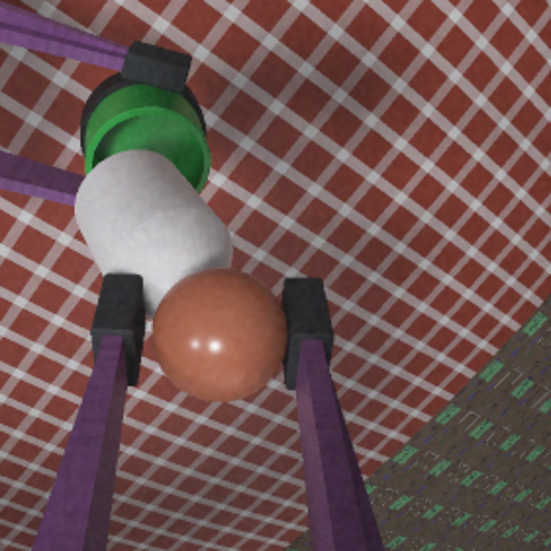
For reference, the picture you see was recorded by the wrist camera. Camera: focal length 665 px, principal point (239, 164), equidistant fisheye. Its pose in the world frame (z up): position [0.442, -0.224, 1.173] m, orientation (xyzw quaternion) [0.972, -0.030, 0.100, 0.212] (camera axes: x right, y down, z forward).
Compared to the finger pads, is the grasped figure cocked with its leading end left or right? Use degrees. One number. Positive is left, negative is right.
25

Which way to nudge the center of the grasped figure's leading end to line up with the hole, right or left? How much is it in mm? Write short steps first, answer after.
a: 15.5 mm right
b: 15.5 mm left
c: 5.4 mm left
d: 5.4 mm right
Leading end at (129, 200), hole at (148, 166)
Gap along the axis ≈ 16.0 mm
Pushed straight in, it lands at (126, 167)
Its miss has a component of 22.1 px left
Scale that way ≈ 4.12 px/mm
Offset = 22.1 / 4.12 = 5.4 mm
=> d

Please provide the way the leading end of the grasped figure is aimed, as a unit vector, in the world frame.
[-0.25, 0.07, -0.97]

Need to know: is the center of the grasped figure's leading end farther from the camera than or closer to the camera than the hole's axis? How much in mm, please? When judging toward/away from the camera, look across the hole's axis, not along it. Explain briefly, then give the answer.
Leading end at (129, 200), hole at (148, 166)
Gap along the axis ≈ 16.0 mm
Pushed straight in, it lands at (126, 167)
Its miss has a component of 1.9 px closer to the camera
Scale that way ≈ 3.67 px/mm
Offset = 1.9 / 3.67 = 0.5 mm
=> Closer, 0.5 mm

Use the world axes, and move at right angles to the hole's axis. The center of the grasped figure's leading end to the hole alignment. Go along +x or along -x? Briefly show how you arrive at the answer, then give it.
Move right ≈ 5.4 mm, along [1.00, 0.04, 0.01]
Move farther from the camera ≈ 0.5 mm, along [0.04, -1.00, -0.05]
x: 5.4 × 1.0 + 0.5 × 0.04 = 5.4 mm
=> +x

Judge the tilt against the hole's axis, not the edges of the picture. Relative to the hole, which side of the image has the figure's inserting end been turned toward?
Left

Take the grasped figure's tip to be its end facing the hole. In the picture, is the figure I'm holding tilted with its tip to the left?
Yes

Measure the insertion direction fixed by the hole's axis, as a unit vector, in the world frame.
[0.01, 0.05, -1.00]

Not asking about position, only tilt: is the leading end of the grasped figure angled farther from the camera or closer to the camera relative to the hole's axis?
Closer
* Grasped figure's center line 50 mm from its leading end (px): (227, 346)
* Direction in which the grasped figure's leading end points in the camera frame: [-0.45, -0.43, 0.78]
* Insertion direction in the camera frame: [-0.20, -0.45, 0.87]
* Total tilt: 15°
